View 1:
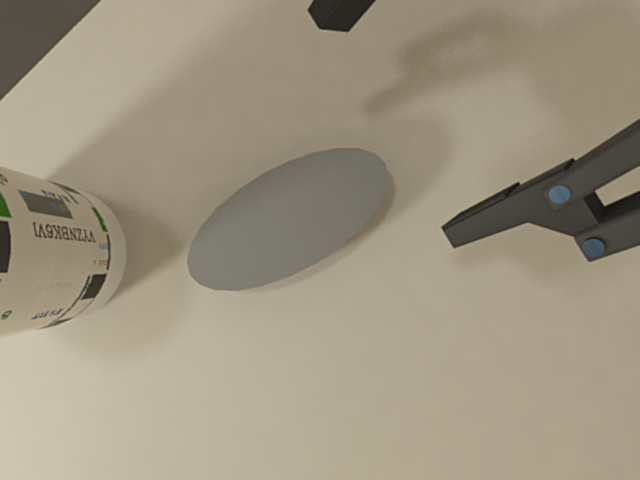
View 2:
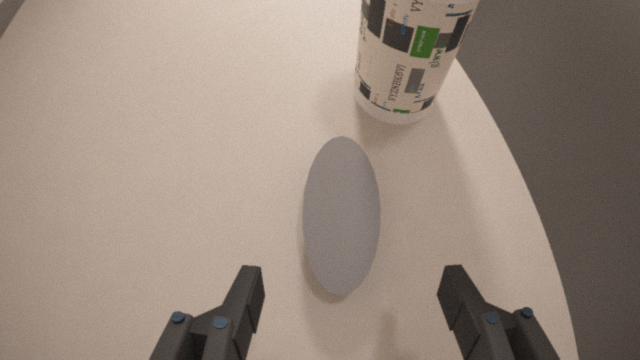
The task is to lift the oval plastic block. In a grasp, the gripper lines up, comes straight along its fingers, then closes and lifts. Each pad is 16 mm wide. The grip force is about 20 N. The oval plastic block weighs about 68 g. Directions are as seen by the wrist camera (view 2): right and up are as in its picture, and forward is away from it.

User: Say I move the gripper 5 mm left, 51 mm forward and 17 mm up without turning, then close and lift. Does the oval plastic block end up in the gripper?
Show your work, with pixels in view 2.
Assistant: Open fingertips: (270, 223) and (400, 224)
Their height above the table: 28 mm
Way in: clear.
Between the pads: nothing. They close 3 mm short of it.
Answer: No

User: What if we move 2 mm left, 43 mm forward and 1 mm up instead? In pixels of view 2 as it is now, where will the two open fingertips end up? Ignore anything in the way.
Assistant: (274, 254) and (408, 254)

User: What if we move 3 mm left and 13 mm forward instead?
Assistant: (262, 272) and (424, 272)

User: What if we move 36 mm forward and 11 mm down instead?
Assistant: (276, 278) and (413, 278)

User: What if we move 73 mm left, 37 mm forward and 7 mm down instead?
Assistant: (156, 262) and (276, 273)

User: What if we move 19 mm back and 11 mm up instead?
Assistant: (251, 269) and (462, 268)

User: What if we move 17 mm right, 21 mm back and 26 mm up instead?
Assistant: (301, 226) and (506, 223)

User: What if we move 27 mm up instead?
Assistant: (261, 217) and (444, 217)
